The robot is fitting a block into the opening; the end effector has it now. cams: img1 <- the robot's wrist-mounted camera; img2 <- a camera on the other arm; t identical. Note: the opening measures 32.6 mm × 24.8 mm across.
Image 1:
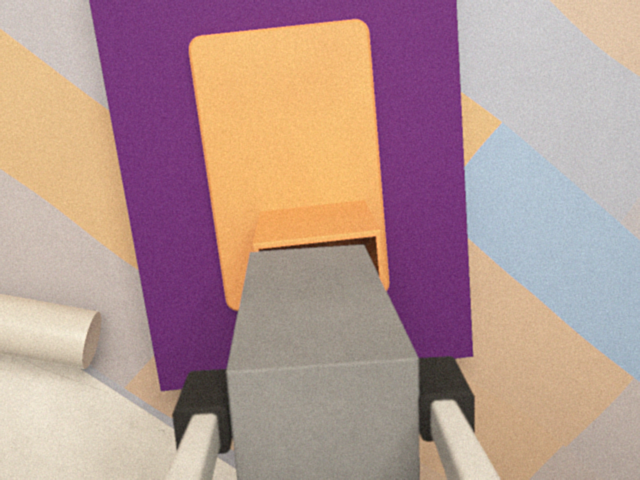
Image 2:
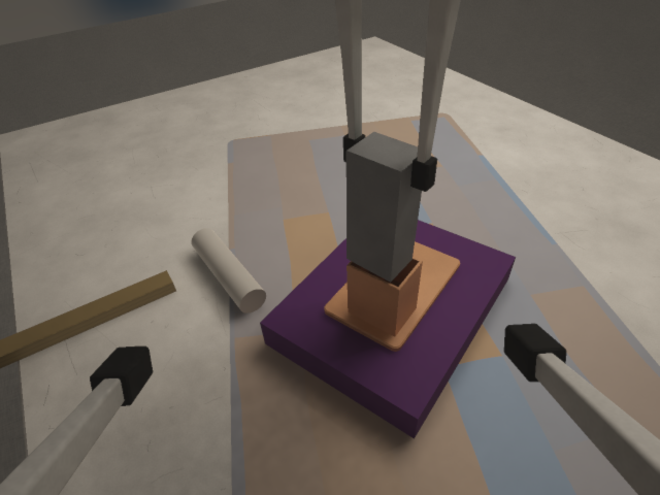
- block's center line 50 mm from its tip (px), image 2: (383, 190)
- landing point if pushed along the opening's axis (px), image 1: (309, 287)
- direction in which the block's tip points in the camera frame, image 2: [0.03, 0.73, 0.69]
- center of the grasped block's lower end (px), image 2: (379, 259)
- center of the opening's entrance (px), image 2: (384, 262)
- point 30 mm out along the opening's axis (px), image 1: (326, 325)
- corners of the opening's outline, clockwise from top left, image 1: (258, 248), (376, 235), (383, 319), (269, 332)
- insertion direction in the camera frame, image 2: [0.05, 0.73, 0.68]
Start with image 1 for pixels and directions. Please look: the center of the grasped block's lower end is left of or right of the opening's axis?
left
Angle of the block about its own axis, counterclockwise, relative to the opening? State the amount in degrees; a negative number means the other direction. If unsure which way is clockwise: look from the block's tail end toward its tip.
-3.0
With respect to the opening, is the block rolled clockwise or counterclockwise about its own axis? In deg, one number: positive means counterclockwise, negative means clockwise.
-3.0
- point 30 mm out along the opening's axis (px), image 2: (386, 223)
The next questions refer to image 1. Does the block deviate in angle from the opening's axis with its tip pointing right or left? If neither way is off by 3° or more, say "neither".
neither
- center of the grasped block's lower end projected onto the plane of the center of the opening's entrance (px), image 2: (379, 260)
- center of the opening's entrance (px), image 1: (321, 284)
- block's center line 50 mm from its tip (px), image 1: (319, 367)
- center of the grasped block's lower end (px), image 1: (309, 288)
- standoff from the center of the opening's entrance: 1.4 mm
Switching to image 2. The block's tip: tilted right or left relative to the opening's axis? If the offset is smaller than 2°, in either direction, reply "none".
none
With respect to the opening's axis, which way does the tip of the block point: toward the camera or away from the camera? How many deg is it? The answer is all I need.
away, 0.5°
